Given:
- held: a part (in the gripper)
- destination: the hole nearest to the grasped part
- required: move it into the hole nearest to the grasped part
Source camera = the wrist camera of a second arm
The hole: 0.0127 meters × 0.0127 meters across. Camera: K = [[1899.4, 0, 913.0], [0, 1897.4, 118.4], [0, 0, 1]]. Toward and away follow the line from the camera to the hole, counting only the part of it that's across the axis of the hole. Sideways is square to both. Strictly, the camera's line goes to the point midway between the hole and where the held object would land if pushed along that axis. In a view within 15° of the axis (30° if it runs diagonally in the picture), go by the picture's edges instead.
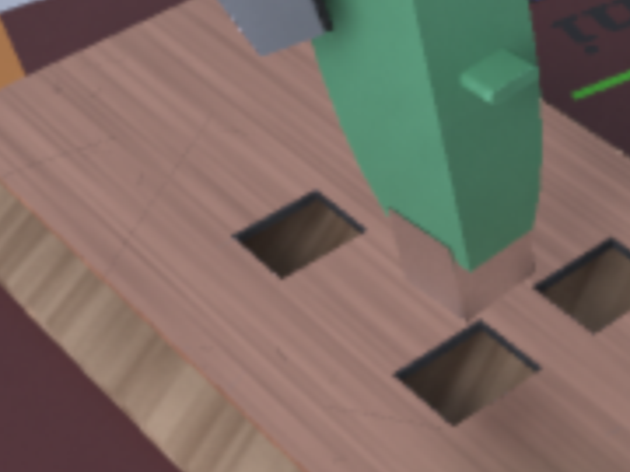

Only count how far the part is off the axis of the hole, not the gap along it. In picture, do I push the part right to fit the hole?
No

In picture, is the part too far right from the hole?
Yes

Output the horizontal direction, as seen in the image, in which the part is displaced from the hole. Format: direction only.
right

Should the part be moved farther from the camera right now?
No

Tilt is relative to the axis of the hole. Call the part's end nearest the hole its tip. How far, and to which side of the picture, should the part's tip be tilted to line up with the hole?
2° to the right

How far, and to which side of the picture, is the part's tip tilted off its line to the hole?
2° to the left

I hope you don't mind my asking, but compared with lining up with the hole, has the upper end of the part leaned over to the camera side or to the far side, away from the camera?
Camera side
